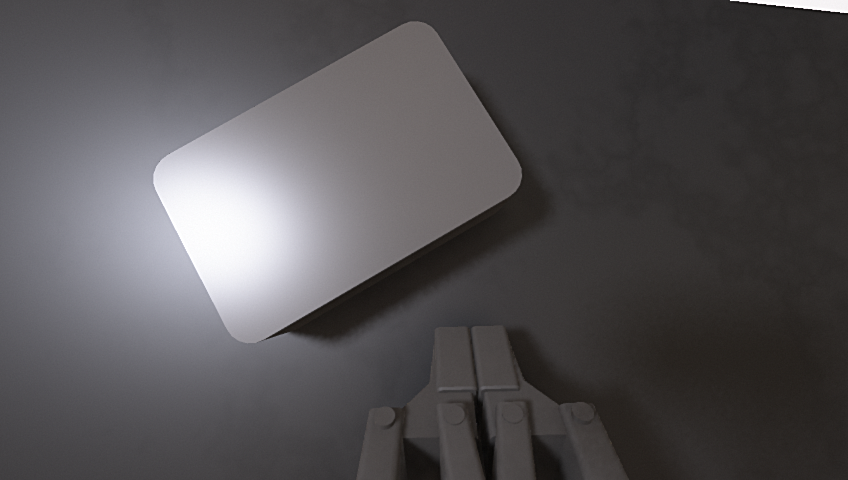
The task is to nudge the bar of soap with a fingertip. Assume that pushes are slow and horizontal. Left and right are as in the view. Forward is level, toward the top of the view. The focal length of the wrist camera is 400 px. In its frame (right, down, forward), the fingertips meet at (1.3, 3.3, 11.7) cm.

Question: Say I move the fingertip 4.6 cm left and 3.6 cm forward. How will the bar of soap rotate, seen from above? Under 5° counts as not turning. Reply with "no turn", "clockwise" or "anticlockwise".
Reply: clockwise
